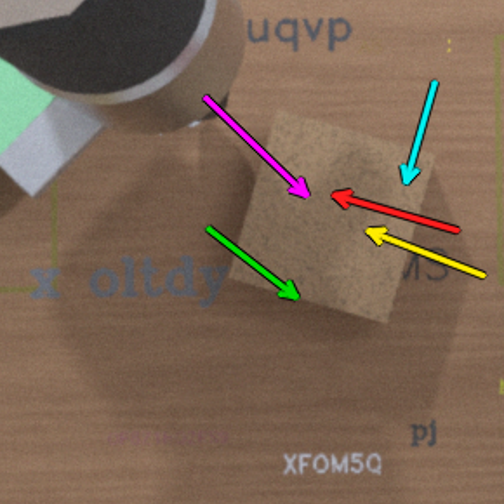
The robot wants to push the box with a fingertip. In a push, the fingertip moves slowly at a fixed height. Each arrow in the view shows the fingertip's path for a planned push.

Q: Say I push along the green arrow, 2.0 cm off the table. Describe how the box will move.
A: It slides, and turns counterclockwise by about 40° (seen from above).
